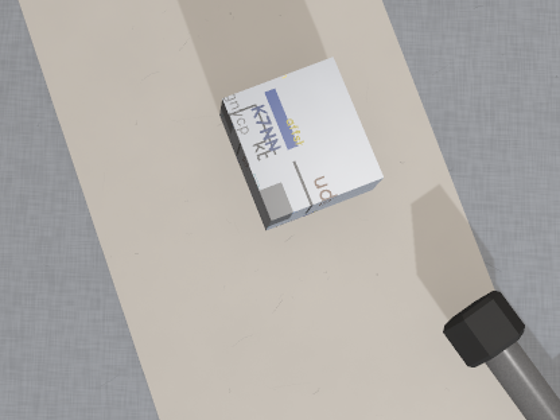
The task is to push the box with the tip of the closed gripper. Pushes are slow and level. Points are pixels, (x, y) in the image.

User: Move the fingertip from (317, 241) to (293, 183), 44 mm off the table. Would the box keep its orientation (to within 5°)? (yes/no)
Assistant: no
